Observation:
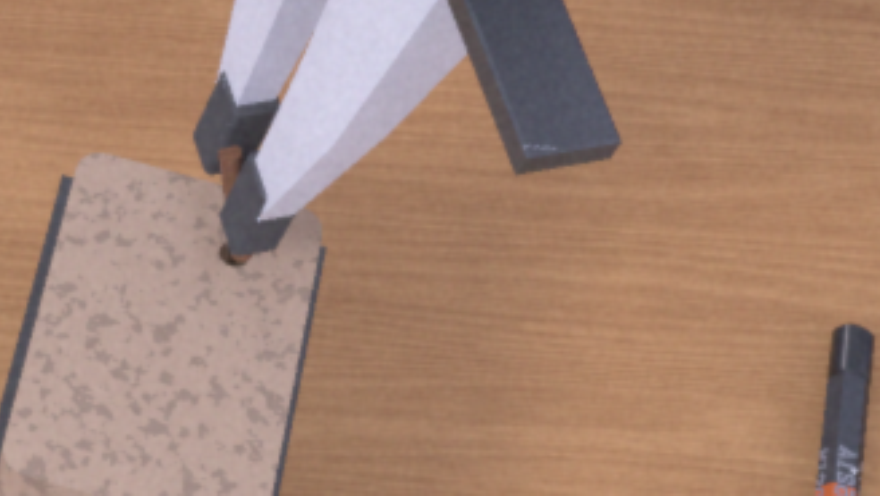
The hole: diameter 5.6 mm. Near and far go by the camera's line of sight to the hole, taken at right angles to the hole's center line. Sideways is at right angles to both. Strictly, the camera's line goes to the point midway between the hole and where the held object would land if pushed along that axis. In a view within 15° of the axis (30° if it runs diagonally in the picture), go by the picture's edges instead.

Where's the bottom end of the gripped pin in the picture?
(241, 252)
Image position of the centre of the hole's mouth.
(234, 254)
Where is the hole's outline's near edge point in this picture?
(230, 266)
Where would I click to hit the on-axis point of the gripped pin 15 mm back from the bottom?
(235, 198)
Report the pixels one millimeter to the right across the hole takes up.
5.6
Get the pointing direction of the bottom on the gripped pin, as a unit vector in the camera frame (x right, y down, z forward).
[0.16, 0.75, 0.65]
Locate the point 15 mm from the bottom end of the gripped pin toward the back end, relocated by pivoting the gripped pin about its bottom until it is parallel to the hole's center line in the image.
(257, 206)
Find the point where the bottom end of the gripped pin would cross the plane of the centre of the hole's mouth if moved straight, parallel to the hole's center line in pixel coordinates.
(238, 262)
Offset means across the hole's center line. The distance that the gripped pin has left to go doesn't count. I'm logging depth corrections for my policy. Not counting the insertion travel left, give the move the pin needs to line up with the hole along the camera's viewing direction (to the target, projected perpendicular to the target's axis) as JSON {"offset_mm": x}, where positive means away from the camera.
{"offset_mm": 1.4}
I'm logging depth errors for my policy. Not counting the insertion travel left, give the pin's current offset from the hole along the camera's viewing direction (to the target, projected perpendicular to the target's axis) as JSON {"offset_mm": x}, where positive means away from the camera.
{"offset_mm": -1.4}
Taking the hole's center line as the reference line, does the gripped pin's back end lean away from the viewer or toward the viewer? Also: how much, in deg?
2° away
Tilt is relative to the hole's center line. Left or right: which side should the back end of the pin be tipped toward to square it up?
Right
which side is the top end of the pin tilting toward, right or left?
left
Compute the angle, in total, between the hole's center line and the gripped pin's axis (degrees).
16
